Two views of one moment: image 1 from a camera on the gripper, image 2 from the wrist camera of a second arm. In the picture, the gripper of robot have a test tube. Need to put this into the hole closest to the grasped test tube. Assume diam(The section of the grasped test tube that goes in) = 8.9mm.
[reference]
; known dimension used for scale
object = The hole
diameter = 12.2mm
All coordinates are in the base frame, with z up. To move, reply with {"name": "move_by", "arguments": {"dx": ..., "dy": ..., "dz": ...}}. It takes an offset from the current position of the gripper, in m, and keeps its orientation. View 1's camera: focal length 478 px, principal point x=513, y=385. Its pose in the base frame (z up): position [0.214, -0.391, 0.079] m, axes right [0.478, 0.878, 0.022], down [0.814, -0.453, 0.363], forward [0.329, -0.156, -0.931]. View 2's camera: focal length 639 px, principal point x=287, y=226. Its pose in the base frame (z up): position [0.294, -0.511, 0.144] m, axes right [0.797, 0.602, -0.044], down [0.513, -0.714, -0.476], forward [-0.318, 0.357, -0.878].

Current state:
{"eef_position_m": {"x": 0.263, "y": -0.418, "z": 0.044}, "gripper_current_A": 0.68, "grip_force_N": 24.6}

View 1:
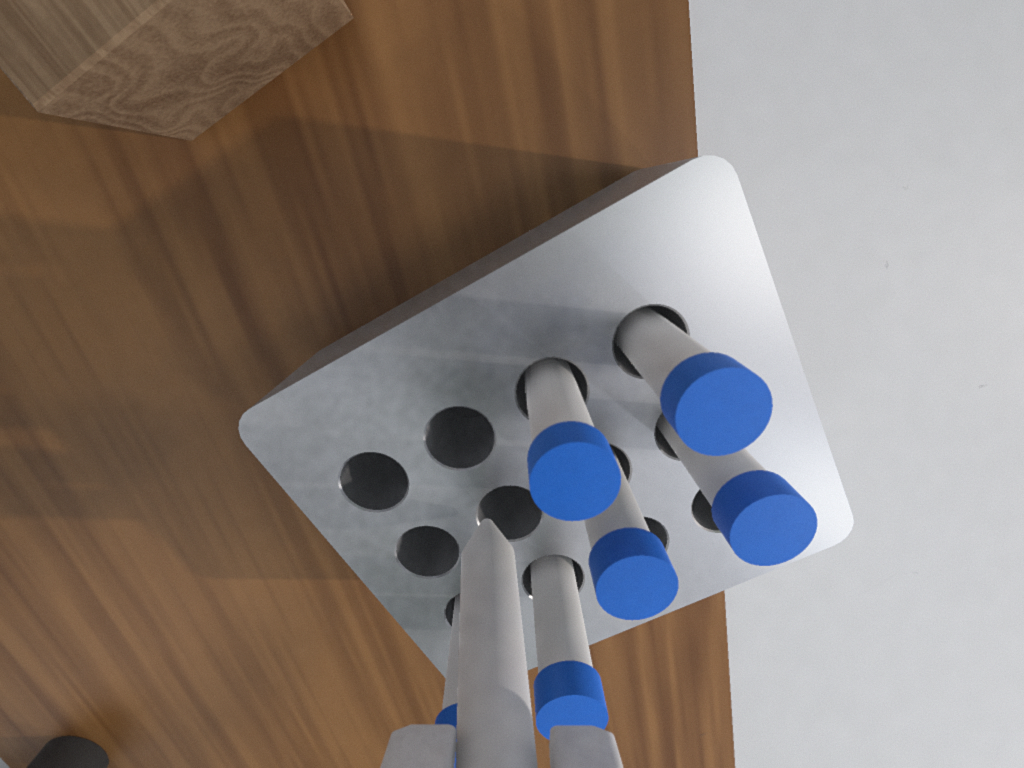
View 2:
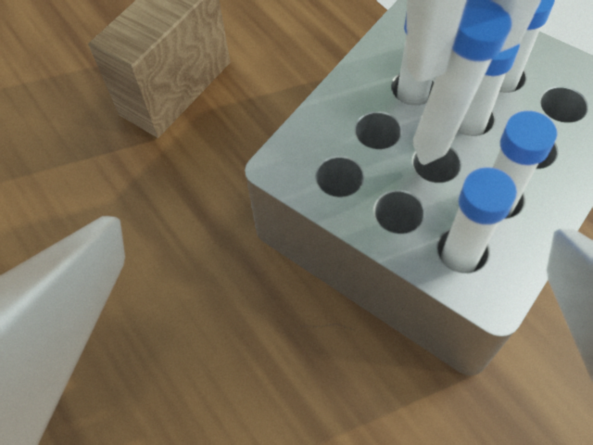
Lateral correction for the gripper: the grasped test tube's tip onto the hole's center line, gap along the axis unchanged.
{"name": "move_by", "arguments": {"dx": 0.002, "dy": 0.004, "dz": 0.000}}
